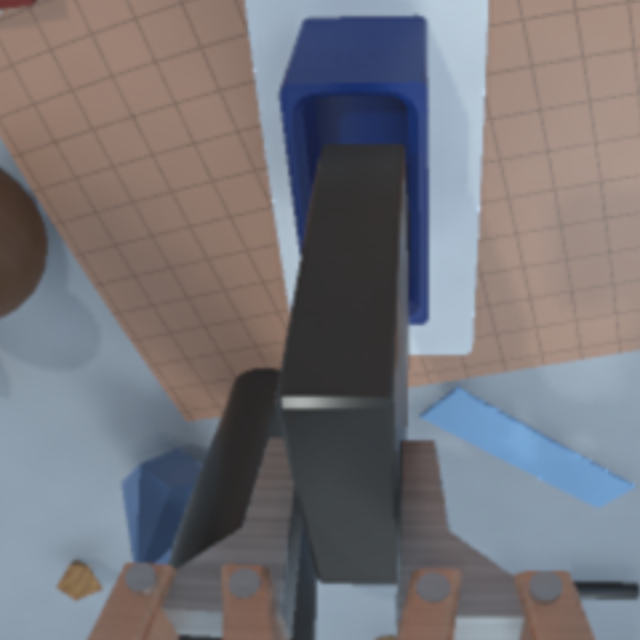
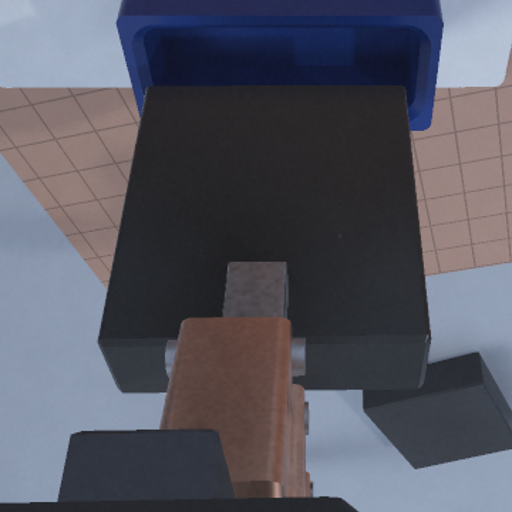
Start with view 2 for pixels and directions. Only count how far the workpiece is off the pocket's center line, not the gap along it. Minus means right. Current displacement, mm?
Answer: 0.9 mm
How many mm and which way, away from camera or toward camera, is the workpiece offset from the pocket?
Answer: 2.3 mm away from the camera.
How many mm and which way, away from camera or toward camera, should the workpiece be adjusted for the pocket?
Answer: 2.3 mm toward the camera.
